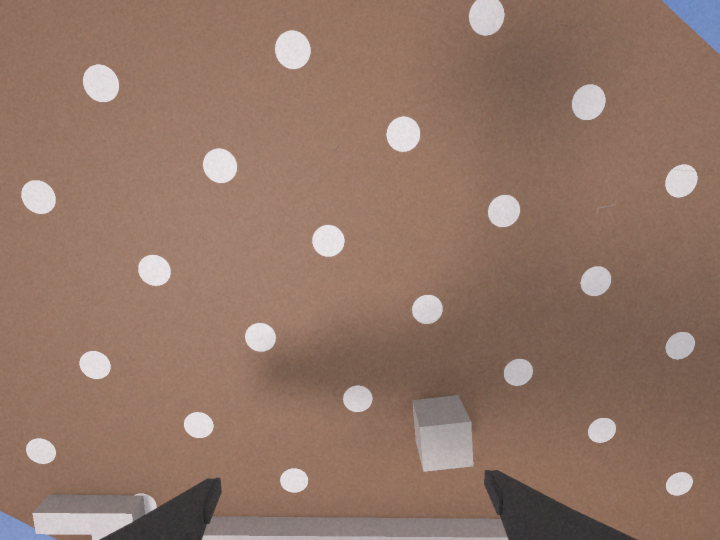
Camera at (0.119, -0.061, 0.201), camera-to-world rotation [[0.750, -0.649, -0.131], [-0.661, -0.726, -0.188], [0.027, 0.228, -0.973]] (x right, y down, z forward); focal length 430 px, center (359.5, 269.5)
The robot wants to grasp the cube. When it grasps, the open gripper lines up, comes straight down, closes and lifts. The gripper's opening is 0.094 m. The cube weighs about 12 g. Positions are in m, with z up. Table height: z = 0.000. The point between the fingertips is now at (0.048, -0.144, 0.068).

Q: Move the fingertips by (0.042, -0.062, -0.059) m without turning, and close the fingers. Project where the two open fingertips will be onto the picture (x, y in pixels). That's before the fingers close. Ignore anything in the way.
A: (402, 430) and (586, 425)

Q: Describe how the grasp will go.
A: It's held firmly, and lifts cleanly.
